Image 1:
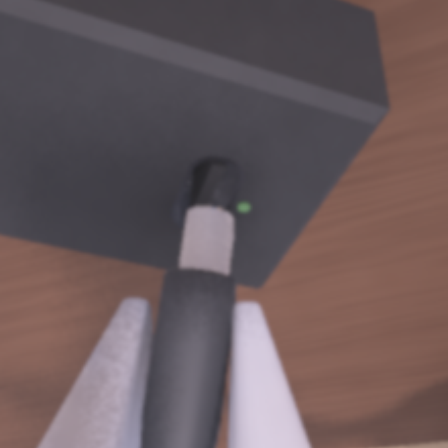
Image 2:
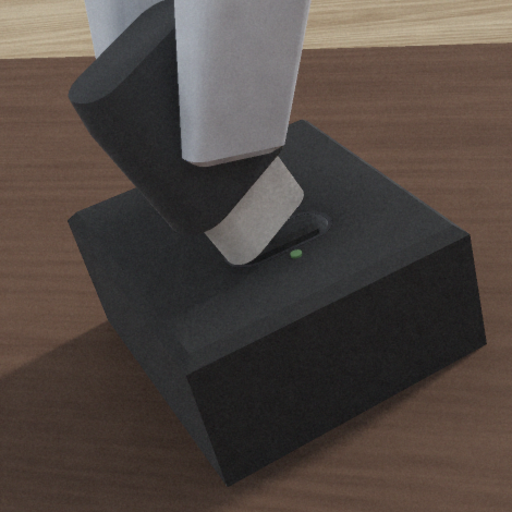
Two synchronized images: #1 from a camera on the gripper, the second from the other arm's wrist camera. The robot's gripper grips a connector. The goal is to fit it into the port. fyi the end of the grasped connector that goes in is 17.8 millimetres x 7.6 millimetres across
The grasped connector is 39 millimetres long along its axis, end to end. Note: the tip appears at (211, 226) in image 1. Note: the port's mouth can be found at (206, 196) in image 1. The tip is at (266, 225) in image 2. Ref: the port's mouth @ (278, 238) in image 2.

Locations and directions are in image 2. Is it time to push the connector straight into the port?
No. Tilt the connector's back end 18° right and 6° farther from the camera, pivoting on its tip. Roll it 18° clockwise, as seen from its back end. Move the connector 1 mm right and 2 mm farther from the camera. Then slide it straight in.
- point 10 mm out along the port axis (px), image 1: (203, 242)
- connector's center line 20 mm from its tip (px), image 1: (195, 339)
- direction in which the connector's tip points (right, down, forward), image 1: [0.13, -0.97, 0.22]
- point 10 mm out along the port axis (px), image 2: (264, 189)
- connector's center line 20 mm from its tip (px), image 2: (201, 141)
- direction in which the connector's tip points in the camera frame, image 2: [0.38, 0.63, 0.67]
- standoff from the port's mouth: 5 mm
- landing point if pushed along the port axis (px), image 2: (272, 247)
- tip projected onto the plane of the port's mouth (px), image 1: (212, 206)

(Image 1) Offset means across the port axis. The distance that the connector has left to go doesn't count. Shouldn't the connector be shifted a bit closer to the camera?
Yes

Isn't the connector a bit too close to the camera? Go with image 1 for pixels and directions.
No
